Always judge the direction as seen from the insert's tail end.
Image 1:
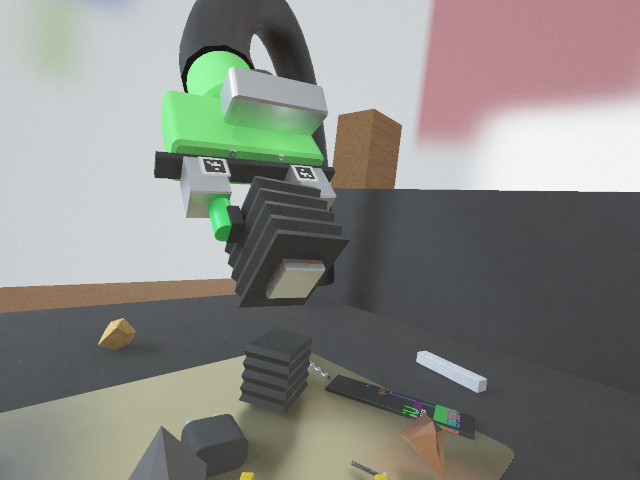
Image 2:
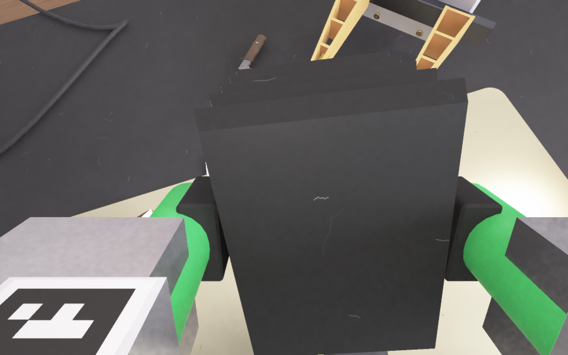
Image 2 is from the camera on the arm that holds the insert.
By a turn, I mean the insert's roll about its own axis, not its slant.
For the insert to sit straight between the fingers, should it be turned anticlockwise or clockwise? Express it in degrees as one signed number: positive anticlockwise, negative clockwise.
-7
